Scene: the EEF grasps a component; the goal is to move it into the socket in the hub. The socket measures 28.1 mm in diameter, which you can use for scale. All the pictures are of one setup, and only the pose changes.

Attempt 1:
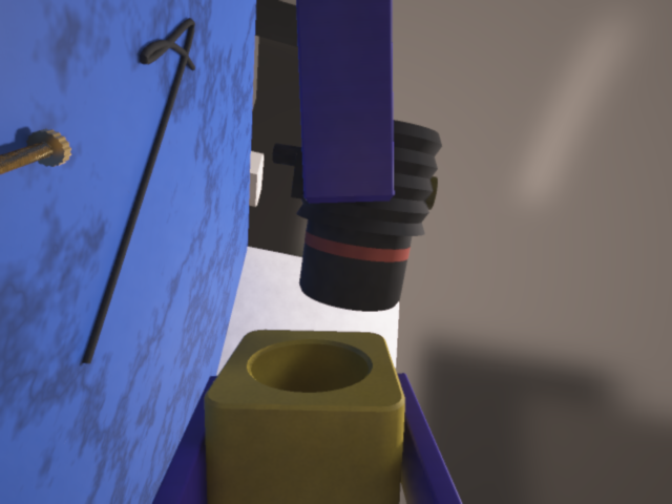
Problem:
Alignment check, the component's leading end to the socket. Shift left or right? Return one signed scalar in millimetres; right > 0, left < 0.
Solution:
-9.1

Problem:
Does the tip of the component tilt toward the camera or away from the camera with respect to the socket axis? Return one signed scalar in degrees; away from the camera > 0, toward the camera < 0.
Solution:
3

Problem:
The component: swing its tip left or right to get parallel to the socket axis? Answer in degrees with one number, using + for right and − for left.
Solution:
7

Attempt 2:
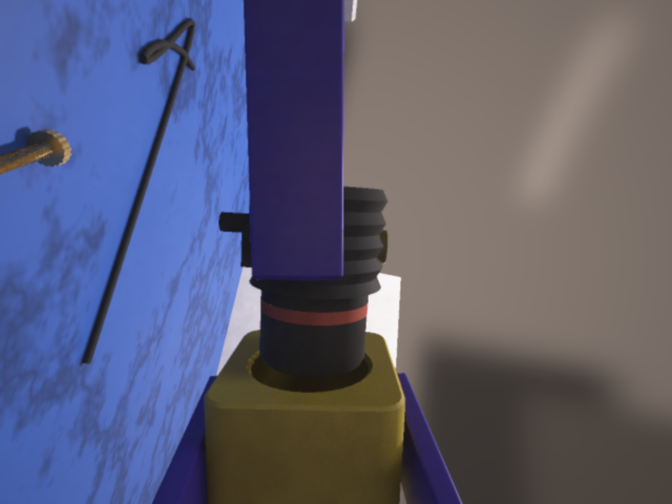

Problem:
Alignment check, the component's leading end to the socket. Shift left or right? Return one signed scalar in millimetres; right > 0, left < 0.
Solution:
-0.4

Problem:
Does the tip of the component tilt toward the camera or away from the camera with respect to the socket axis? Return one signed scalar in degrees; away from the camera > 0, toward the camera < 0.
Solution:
0

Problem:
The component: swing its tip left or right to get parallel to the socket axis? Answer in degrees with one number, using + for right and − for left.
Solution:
2

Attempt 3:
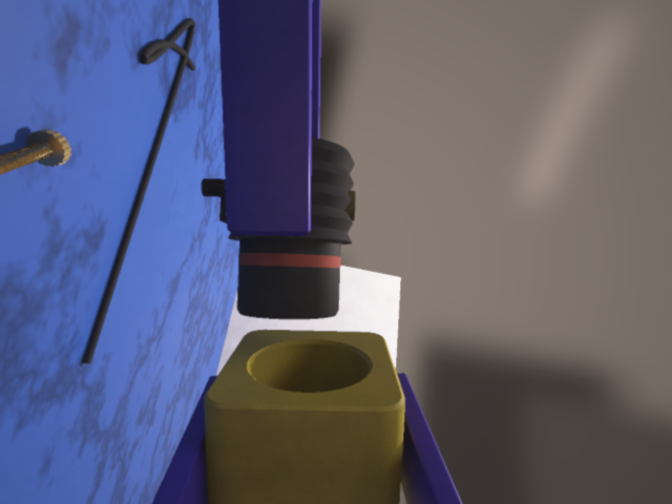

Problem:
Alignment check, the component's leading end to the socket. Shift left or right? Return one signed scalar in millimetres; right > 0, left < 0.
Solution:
5.5

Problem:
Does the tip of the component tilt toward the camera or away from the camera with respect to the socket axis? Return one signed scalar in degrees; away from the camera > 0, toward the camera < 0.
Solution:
-11

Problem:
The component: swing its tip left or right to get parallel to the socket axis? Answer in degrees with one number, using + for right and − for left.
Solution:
1

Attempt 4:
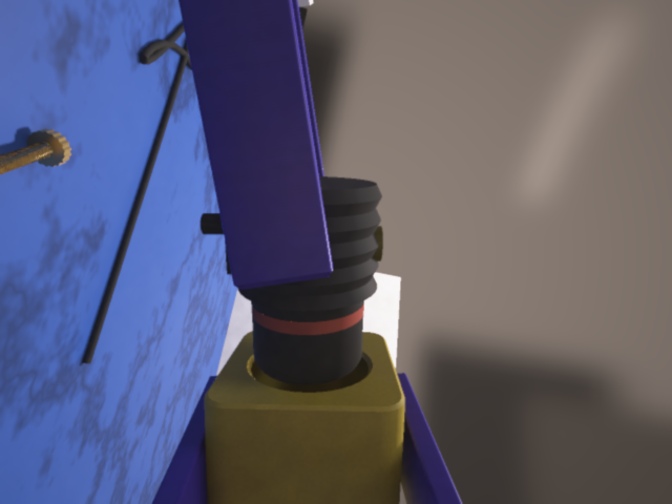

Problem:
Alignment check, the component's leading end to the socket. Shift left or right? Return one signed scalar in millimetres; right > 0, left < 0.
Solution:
0.5

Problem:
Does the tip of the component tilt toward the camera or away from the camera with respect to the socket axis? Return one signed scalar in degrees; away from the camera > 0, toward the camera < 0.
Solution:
7

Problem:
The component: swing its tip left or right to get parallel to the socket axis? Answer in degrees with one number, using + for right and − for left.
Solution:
-1

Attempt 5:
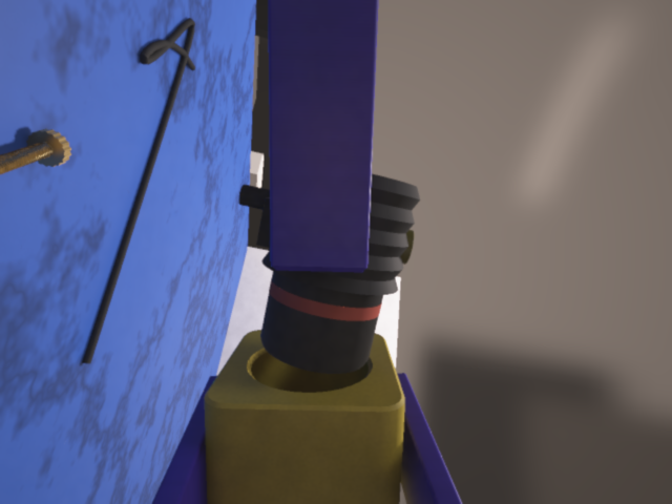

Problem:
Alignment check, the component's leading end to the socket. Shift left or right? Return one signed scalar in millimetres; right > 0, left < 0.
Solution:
-0.9

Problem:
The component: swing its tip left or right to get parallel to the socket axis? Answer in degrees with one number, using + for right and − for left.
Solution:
11

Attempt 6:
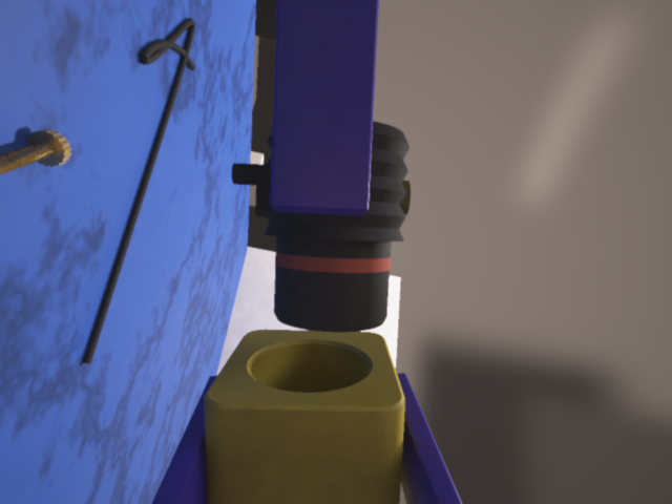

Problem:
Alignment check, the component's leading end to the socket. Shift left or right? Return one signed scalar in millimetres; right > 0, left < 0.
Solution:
-4.5

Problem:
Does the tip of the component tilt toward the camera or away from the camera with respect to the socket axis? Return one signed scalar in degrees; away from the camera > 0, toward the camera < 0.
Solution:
-5

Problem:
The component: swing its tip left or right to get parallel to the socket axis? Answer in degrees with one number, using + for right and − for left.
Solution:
1

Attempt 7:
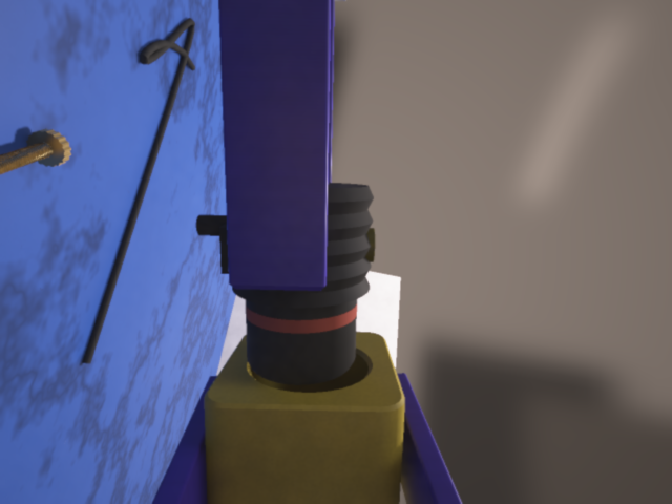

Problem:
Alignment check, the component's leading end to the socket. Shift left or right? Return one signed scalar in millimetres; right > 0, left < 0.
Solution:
2.1

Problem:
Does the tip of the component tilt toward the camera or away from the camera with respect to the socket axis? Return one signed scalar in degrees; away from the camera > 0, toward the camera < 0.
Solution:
4

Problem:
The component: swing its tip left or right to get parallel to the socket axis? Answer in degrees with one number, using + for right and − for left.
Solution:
0
